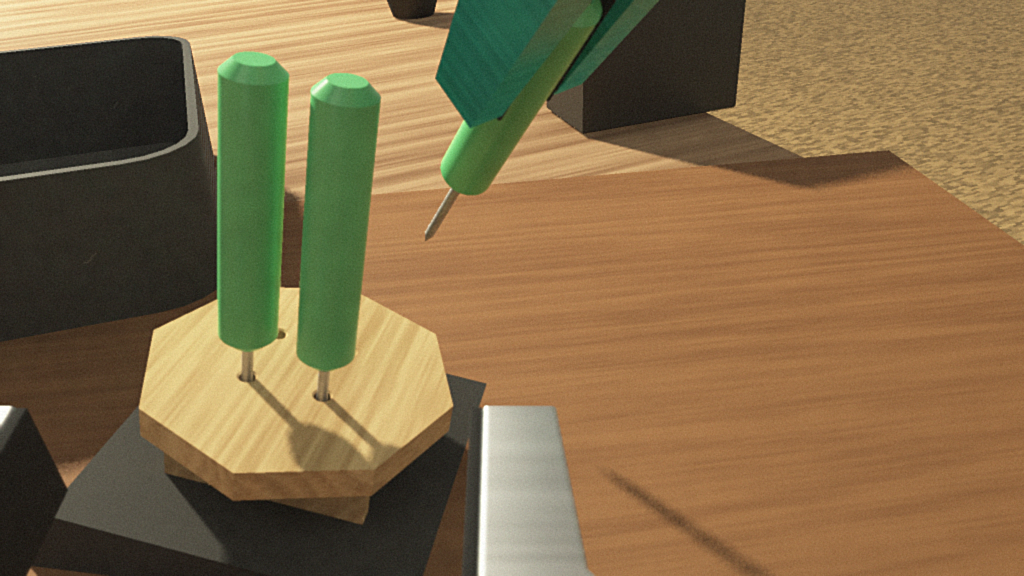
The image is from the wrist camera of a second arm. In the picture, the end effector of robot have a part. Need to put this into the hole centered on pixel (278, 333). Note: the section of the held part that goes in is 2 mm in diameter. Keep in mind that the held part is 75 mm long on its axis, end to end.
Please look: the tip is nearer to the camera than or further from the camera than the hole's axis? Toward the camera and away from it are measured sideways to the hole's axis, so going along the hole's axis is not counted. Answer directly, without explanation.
Further

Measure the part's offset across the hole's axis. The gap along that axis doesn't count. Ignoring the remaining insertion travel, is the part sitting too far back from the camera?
Yes.

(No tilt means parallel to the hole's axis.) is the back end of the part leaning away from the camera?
no

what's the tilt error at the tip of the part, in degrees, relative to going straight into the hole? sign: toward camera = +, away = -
-31°

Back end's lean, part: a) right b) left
a

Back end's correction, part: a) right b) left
b

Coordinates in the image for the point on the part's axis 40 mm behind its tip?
(490, 131)

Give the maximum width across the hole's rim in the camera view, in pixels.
16 px

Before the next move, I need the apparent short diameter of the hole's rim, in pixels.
9 px

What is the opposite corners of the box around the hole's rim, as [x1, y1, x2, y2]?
[270, 328, 286, 338]

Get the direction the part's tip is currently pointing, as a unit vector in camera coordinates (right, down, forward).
[-0.36, 0.42, 0.83]

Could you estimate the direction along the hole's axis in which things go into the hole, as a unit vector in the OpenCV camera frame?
[-0.17, 0.83, 0.52]

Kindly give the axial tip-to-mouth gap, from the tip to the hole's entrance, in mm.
10.6 mm

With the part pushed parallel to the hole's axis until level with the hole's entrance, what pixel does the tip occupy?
(419, 283)

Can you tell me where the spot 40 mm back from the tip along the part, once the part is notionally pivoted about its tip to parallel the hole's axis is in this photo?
(451, 53)
